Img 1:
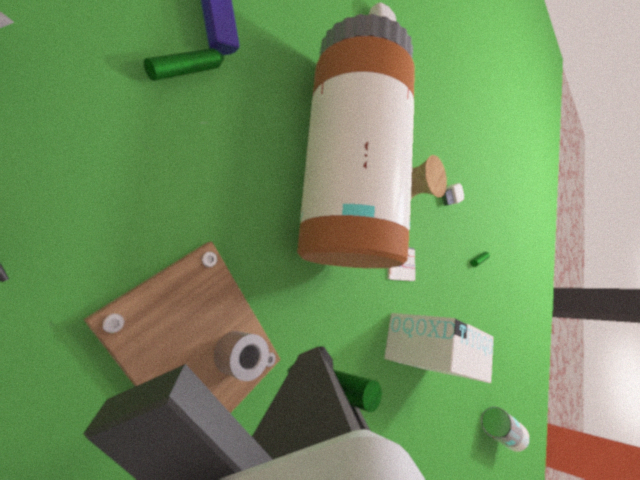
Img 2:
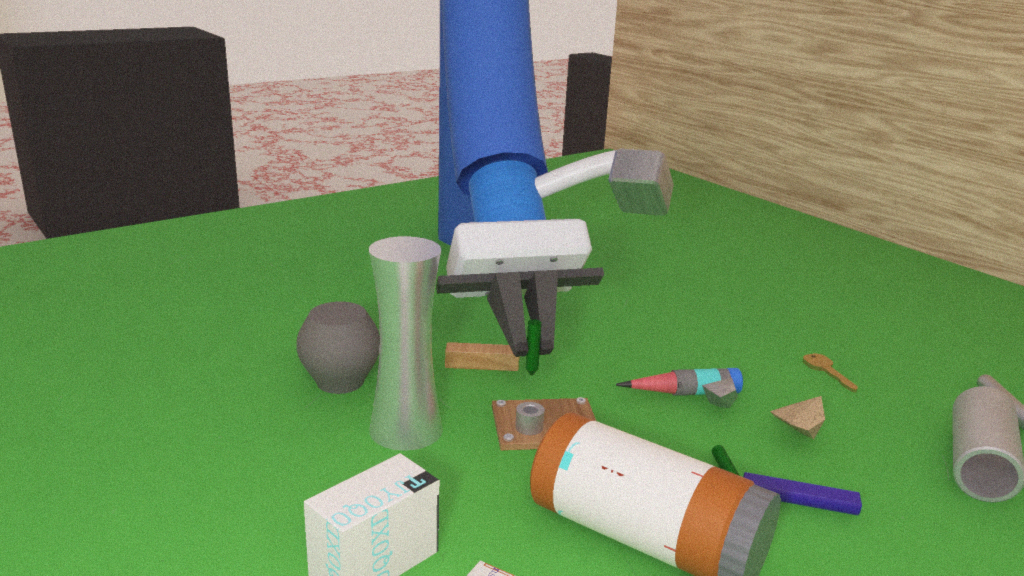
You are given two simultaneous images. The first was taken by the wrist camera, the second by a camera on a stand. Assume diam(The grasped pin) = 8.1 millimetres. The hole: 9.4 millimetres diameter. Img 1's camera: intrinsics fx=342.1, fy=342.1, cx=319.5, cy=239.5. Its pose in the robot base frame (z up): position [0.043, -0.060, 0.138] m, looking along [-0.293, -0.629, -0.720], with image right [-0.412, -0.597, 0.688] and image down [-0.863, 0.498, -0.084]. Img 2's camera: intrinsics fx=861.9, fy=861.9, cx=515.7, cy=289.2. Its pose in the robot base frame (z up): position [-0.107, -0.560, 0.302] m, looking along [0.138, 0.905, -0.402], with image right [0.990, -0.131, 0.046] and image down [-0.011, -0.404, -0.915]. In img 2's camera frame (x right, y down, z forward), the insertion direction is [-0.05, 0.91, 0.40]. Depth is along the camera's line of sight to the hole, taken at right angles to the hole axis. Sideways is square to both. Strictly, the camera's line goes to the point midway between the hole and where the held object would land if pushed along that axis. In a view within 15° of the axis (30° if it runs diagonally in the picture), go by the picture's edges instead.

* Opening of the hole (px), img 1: (250, 357)
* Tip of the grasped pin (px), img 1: (289, 370)
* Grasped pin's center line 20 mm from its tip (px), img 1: (330, 383)
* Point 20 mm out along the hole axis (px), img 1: (281, 366)
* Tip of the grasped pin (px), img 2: (531, 374)
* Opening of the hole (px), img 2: (530, 409)
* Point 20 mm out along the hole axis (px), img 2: (532, 381)
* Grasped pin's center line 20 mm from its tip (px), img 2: (533, 345)
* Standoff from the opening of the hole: 24.3 mm
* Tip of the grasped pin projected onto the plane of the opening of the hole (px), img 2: (529, 409)
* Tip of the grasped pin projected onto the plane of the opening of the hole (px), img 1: (250, 358)
